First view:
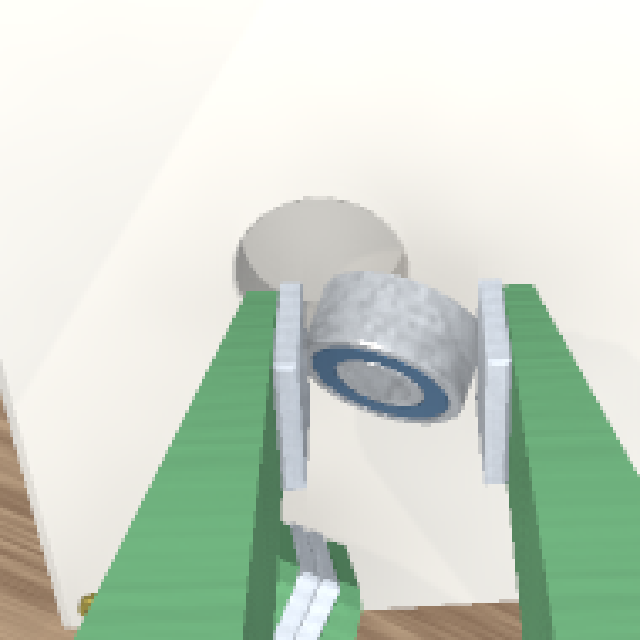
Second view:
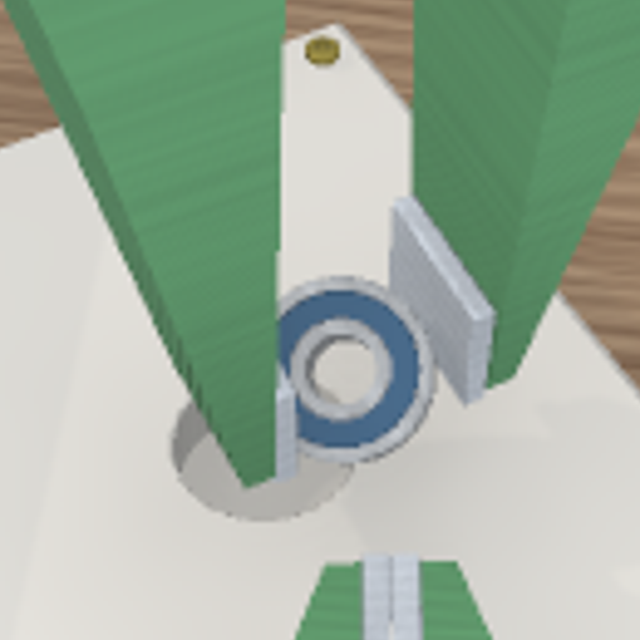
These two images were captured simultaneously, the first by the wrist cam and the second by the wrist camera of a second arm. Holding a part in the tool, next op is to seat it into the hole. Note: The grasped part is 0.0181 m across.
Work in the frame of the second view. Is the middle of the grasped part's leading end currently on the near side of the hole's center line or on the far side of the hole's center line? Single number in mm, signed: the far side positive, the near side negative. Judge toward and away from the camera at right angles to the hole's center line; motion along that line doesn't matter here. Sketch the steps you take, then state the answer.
The second view: leading end at (347, 375), hole at (265, 441)
The first view: leading end at (403, 317), hole at (321, 274)
Let g be the gap along the axis, d the offset away from the second view's camera, and s the offset to the right in the second view
s ≈ 8.5 mm
In the second view it looks 6.3 mm out along the axis: 0.58 g + 0.82 d - 0.03 s = 6.3
In the first view it looks 4.1 mm out along the axis: 0.55 g - 0.78 d + 0.29 s = 4.1
Solving: g = 7.1 mm, d = 2.9 mm
=> 2.9

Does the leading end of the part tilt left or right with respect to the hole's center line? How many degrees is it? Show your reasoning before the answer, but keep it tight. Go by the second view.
Leading end at (347, 375)
10 mm back along its center line: (339, 368)
If it were straight, that would be at (348, 311)
The difference has a component of 10.7 px left
At about 10.44 px/mm, that's 10.7 / 10.44 = 1.0 mm
Its back end leans asin(1.0 / 10) = 6° that way, so its leading end points right
=> 6 degrees right

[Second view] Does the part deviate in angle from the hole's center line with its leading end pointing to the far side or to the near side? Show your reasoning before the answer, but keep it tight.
Leading end at (347, 375)
10 mm back along its center line: (339, 368)
If it were straight, that would be at (348, 311)
The difference has a component of 45.0 px to the near side
At about 8.21 px/mm, that's 45.0 / 8.21 = 5.5 mm
Its back end leans asin(5.5 / 10) = 33° that way, so its leading end points to the far side
=> far side
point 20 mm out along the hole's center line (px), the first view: (315, 385)
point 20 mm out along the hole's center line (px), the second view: (258, 318)
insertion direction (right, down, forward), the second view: [-0.05, 0.53, 0.85]
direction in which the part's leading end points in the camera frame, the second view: [0.03, -0.03, 1.00]
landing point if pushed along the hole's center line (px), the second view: (346, 416)
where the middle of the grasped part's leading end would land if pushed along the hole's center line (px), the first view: (402, 280)

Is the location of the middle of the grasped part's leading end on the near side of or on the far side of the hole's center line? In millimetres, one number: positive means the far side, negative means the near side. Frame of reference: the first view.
0.7

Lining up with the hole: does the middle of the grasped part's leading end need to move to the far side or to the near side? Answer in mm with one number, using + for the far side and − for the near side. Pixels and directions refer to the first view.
-0.7
